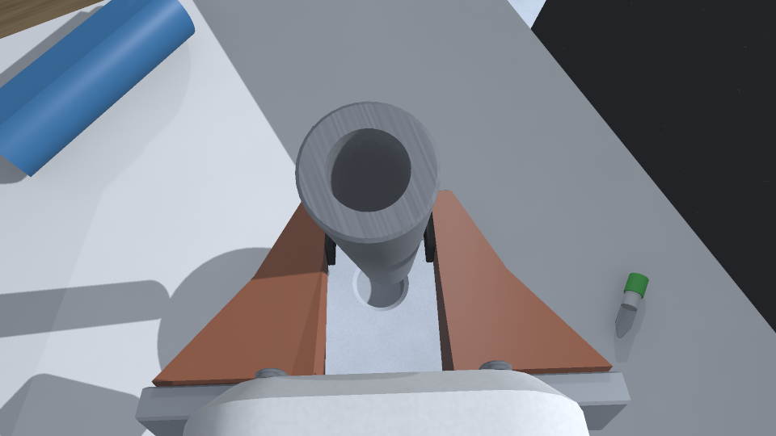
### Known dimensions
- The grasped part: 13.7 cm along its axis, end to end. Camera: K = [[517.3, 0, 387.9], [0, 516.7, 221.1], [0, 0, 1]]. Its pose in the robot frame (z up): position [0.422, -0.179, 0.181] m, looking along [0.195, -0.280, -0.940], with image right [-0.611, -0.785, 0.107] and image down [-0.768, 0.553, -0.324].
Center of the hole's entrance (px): (380, 283)
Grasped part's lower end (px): (386, 258)
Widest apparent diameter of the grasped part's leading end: 53 px
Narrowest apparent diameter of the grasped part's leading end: 52 px
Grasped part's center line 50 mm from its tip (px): (383, 243)
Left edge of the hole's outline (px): (356, 282)
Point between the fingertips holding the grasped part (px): (378, 199)
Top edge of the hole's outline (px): (380, 259)
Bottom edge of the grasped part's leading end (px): (386, 285)
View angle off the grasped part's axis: 6°
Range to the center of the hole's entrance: 24.4 cm
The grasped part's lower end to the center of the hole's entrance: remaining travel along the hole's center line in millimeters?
Hard to tell from nearly end-on: probably 29 to 54 mm. A side view would help.
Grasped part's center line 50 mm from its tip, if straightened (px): (403, 217)
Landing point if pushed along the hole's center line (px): (379, 277)
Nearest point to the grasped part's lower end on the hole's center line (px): (388, 264)
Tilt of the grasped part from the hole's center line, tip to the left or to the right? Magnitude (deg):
Right, 7°
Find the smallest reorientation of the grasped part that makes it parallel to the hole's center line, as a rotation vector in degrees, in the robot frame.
[11, 3, 0]
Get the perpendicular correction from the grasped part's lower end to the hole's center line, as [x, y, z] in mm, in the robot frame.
[-2.6, 0.9, 0.0]
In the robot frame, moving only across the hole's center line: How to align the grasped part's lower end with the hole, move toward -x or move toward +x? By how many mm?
-x, 2.6 mm
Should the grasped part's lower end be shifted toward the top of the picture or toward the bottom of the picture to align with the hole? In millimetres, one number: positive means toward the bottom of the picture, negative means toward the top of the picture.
2.6
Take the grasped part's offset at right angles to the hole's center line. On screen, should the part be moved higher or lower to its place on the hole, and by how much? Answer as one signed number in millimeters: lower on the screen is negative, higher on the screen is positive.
-2.6 mm
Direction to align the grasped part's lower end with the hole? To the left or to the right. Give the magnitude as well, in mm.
Right, 0.9 mm
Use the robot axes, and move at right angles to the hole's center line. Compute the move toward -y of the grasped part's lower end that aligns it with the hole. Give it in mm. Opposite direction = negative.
-0.9
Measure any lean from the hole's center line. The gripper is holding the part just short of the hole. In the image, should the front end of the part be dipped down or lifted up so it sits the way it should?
down
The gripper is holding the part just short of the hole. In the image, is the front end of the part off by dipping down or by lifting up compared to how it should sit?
up
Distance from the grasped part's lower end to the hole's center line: 2.7 mm
